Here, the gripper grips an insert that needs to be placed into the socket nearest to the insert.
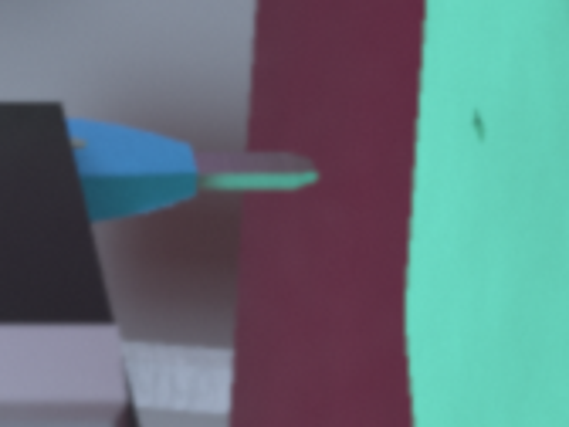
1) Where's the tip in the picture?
[313, 169]

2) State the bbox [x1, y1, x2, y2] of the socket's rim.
[472, 107, 485, 146]

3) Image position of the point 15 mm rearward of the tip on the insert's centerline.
[188, 169]

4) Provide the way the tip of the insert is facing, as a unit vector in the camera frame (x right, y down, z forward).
[1.00, 0.00, 0.00]

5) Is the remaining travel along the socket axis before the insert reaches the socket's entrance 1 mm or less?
no

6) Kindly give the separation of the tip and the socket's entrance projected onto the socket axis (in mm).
19.8

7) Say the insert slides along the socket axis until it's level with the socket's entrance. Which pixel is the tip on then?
[483, 182]

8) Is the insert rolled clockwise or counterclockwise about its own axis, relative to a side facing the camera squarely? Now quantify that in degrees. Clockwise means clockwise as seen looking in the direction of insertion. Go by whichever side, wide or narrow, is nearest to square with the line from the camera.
Hard to tell from this view: somewhere between 33° clockwise and 4° clockwise. I'd look again from closer, or from another side.

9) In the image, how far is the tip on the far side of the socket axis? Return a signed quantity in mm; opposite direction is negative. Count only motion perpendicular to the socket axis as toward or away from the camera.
-4.6

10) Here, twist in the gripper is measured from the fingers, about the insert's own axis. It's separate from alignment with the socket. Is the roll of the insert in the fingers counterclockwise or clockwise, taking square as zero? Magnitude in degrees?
Can't tell exactly from this view: probably between 17° clockwise and 12° counterclockwise. A closer look or another angle would help.

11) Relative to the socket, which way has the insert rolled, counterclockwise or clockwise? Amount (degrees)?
Unclear from this view: somewhere between 23° clockwise and 5° counterclockwise. A closer look or another angle would help.

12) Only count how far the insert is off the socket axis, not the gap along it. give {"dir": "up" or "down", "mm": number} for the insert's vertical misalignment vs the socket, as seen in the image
{"dir": "down", "mm": 6.6}
